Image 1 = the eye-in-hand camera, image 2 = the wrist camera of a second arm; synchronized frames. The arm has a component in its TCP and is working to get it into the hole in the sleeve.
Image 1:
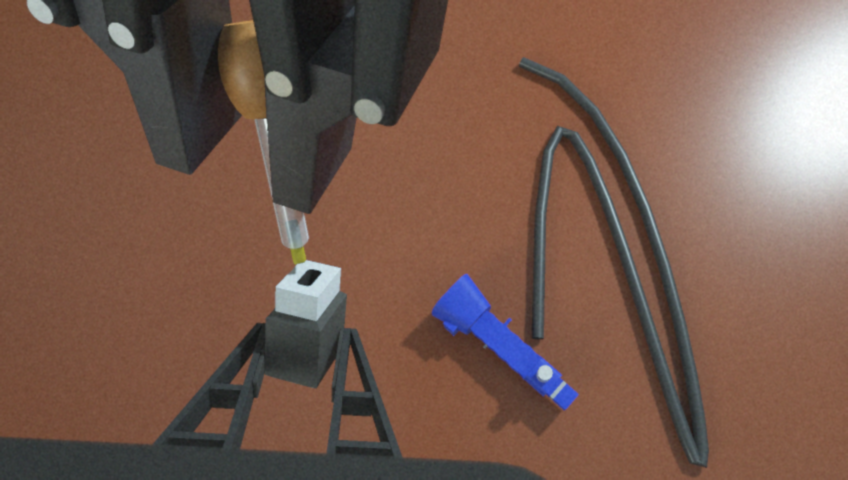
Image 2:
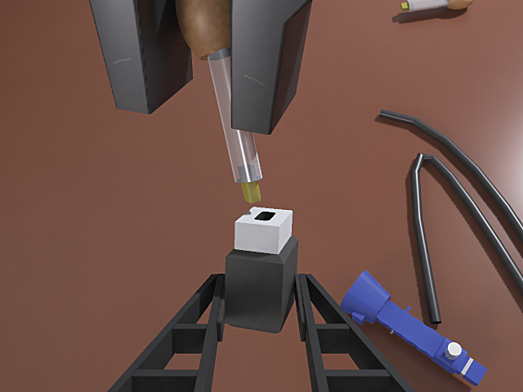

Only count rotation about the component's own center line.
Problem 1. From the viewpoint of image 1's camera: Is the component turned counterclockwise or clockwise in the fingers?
counterclockwise
